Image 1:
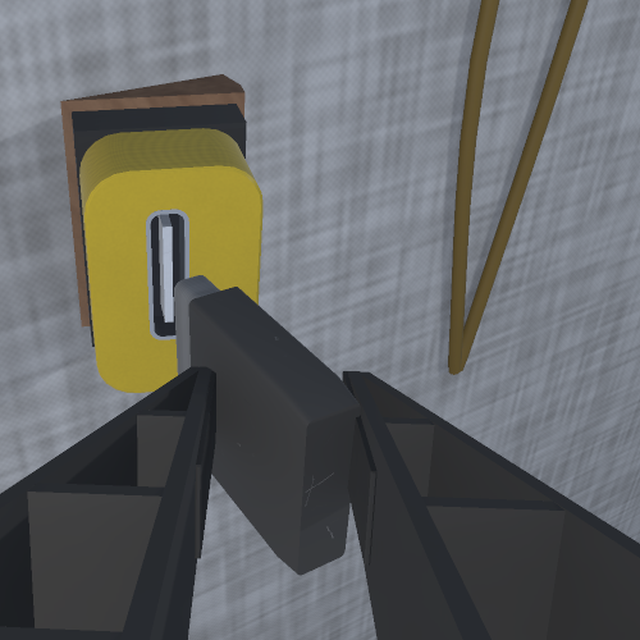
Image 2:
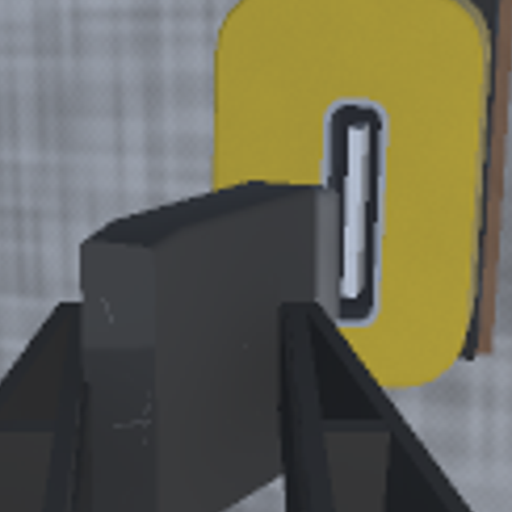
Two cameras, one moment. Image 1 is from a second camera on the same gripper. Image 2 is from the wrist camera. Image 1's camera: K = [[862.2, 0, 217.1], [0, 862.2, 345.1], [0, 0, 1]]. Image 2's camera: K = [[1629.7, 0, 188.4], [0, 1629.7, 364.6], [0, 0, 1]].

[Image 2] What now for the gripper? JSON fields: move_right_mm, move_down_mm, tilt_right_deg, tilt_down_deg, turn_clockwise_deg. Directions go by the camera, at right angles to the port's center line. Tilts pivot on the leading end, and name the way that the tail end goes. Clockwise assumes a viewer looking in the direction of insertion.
{"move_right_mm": -0.1, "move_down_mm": -6.3, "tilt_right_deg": 19, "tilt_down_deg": -1, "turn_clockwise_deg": 1}
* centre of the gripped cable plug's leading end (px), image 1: (192, 349)
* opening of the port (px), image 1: (168, 277)
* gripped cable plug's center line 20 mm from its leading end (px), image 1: (243, 403)
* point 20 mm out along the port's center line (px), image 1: (180, 324)
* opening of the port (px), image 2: (351, 214)
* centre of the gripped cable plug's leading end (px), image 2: (314, 306)
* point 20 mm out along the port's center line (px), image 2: (333, 237)
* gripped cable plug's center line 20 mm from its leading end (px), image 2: (239, 339)
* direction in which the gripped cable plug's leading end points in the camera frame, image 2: [0.53, -0.24, 0.82]
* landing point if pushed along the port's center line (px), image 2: (351, 254)
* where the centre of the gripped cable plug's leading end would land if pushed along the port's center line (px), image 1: (167, 254)
